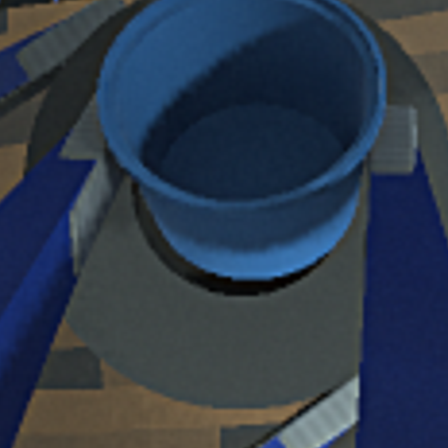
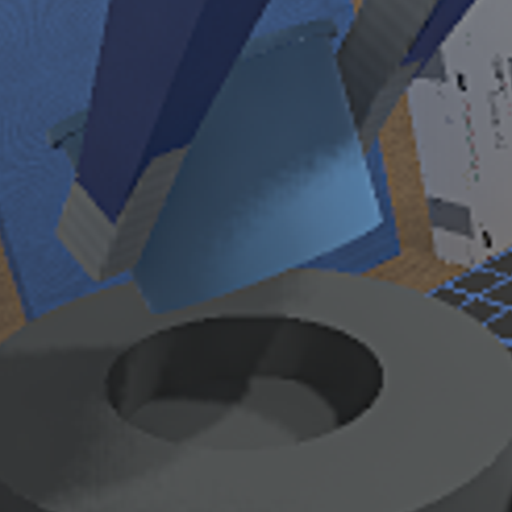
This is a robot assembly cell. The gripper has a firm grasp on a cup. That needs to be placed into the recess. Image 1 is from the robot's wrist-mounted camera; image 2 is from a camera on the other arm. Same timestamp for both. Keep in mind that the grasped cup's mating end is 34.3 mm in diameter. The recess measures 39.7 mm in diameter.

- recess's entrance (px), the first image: (240, 185)
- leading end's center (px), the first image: (254, 186)
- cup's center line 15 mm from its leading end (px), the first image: (247, 134)
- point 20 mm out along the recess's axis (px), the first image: (230, 174)
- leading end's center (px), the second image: (266, 265)
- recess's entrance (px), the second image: (244, 375)
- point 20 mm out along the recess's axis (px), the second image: (238, 247)
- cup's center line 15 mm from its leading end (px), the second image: (225, 165)
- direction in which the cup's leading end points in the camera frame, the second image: [0.37, 0.92, 0.10]
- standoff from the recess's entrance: 16 mm
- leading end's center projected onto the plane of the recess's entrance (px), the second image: (269, 369)
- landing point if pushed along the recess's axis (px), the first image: (261, 194)
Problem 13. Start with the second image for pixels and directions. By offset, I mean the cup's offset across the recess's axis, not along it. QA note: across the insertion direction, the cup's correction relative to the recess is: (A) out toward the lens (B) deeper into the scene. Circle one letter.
A
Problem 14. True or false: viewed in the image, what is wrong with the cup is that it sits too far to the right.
True
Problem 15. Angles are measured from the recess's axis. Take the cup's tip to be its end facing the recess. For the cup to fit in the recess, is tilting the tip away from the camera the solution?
Yes
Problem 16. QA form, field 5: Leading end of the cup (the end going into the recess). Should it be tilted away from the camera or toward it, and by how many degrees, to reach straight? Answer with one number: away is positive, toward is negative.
19°
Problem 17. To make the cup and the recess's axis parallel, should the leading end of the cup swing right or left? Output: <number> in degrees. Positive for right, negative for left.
-20
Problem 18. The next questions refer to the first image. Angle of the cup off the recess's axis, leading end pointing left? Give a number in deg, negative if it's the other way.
-1
